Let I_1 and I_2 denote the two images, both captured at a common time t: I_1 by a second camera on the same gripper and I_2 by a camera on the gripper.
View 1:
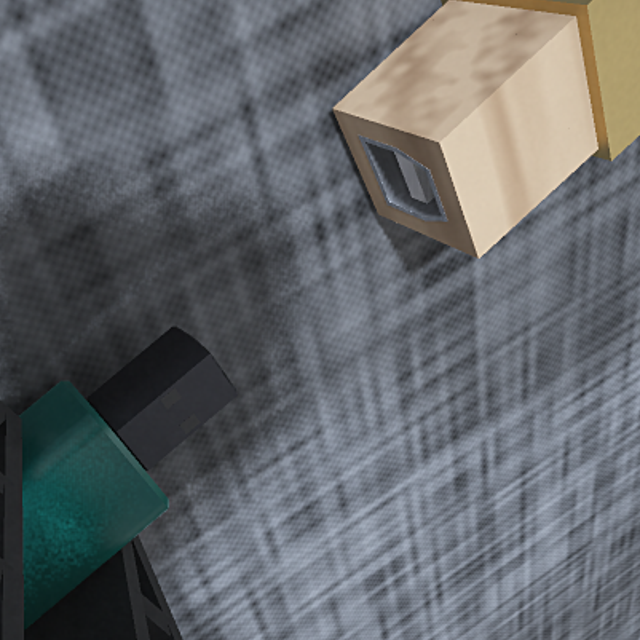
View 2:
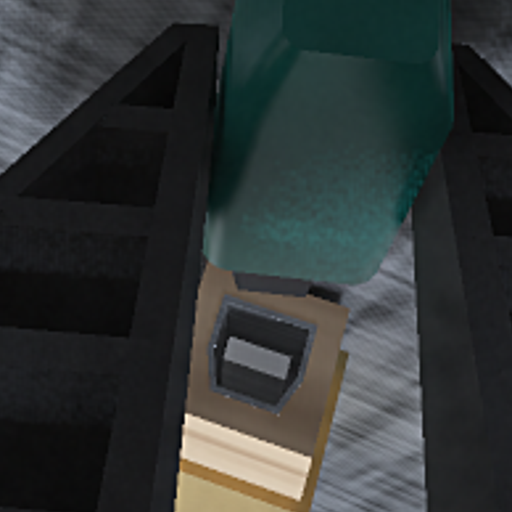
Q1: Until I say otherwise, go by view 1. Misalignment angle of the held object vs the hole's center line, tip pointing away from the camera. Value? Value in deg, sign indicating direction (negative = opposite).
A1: +3
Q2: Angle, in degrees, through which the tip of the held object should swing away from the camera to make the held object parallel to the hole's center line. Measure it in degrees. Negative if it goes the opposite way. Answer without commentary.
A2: -3
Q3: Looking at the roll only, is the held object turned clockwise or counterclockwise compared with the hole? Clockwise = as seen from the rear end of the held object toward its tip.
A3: counterclockwise
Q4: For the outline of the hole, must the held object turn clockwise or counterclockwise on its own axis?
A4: clockwise
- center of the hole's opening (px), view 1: x=404, y=183
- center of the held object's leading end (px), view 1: x=209, y=362
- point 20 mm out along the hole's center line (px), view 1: x=257, y=319
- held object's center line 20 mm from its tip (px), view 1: x=56, y=490
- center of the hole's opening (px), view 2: x=257, y=355
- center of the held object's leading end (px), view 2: x=273, y=250
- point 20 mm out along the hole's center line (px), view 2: x=268, y=279
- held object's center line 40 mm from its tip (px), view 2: x=354, y=10
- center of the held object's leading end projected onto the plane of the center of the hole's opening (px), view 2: x=258, y=355
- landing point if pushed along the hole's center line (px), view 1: x=404, y=182
